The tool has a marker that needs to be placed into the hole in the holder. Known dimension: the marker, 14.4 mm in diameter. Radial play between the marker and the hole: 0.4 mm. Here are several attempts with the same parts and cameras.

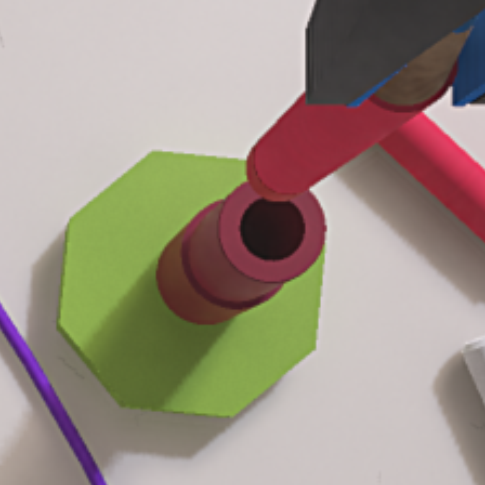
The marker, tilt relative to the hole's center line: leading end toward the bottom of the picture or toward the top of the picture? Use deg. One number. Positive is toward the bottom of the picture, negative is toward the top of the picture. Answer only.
-4

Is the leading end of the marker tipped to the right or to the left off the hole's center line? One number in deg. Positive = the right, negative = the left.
4

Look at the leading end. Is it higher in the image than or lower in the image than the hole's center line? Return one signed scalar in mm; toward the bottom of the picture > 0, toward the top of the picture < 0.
-7.8
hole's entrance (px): [272, 228]

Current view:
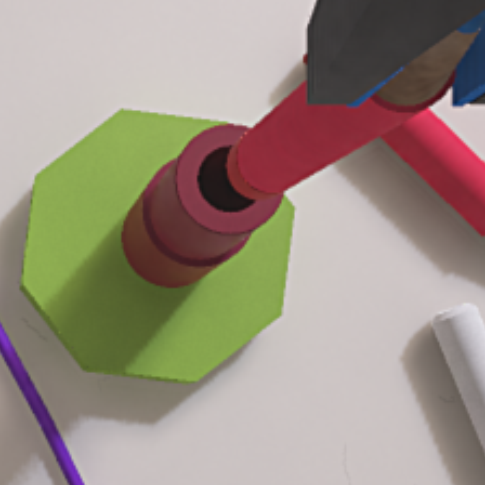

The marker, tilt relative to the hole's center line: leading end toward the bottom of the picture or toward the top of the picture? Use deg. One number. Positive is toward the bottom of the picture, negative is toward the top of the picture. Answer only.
-4

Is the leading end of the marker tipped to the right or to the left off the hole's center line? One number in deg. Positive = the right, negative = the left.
1

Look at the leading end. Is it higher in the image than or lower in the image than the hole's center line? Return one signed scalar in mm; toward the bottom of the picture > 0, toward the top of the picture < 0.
2.0
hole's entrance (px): [230, 179]

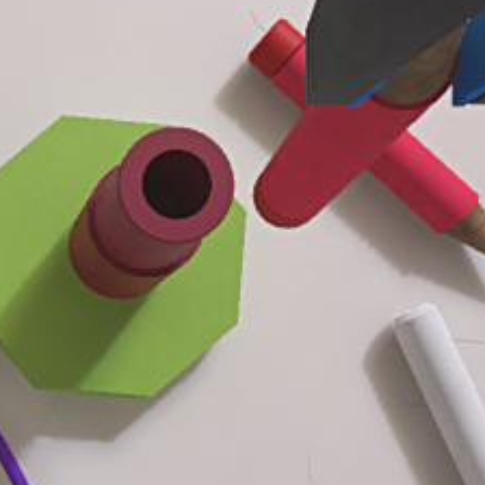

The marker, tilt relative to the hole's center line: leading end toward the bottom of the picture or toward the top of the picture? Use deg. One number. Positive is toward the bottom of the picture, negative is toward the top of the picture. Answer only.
0

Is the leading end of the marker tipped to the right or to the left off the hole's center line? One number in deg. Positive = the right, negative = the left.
7

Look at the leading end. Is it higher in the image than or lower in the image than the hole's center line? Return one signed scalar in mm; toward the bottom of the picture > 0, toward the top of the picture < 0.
4.0
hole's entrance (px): [176, 184]

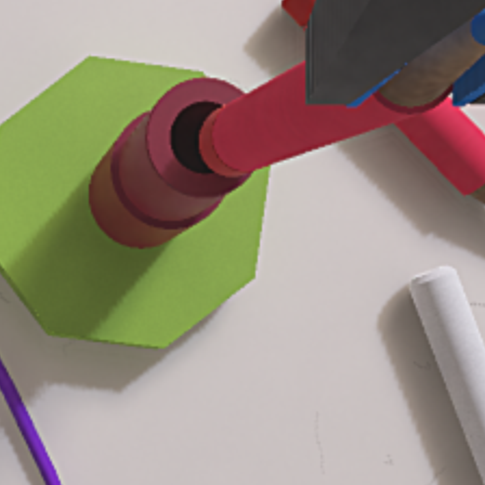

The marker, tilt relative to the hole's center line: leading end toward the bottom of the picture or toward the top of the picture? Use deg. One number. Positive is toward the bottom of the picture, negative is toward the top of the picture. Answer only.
-5

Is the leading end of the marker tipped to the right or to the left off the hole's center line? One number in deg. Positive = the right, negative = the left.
-3

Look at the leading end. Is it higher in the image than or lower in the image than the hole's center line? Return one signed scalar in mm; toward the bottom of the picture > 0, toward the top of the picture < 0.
1.7
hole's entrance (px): [205, 137]

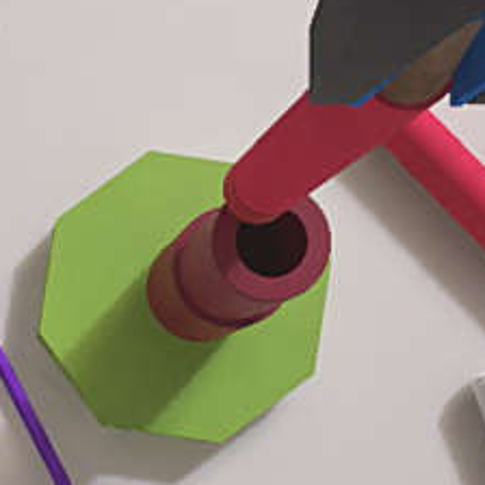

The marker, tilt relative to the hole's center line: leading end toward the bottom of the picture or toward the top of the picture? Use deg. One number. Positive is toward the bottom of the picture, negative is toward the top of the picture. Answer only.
0

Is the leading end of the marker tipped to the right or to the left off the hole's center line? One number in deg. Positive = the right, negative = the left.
0

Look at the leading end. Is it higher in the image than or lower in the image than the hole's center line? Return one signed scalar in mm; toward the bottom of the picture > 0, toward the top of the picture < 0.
-10.7
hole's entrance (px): [271, 241]

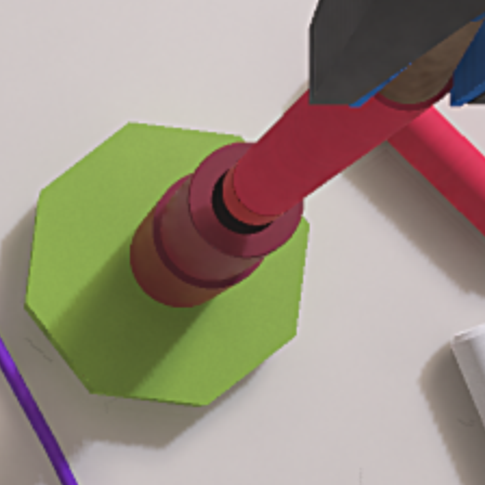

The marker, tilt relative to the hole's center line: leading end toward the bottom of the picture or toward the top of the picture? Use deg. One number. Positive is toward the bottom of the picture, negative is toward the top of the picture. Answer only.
0

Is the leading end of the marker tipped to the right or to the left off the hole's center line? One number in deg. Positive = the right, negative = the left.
0

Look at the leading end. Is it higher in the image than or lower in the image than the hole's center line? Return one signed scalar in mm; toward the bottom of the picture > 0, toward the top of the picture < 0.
0.0
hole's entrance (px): [246, 199]

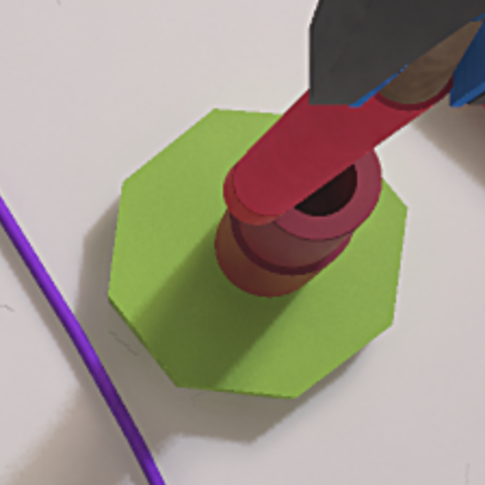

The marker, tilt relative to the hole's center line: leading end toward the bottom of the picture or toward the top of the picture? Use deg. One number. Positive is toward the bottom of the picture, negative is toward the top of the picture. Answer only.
0

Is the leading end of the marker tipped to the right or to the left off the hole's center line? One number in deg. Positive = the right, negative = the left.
-8

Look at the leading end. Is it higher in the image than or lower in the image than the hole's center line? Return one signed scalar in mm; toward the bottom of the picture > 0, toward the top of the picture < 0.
2.1
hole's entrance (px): [319, 180]

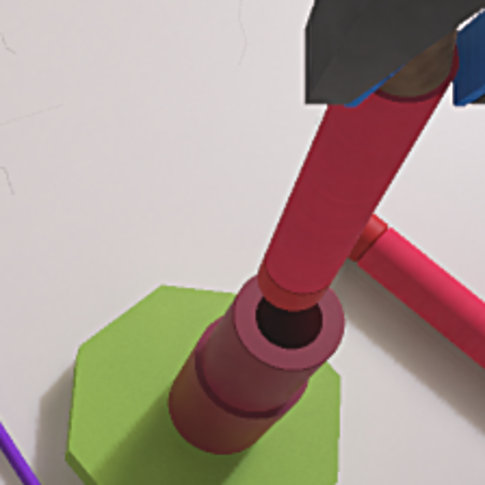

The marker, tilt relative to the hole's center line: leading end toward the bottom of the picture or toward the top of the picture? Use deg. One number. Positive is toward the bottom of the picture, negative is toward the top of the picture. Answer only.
0

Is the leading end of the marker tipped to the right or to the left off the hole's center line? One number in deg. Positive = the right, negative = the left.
5

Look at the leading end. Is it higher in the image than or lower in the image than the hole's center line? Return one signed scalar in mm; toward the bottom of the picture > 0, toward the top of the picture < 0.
-0.3
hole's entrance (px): [289, 317]
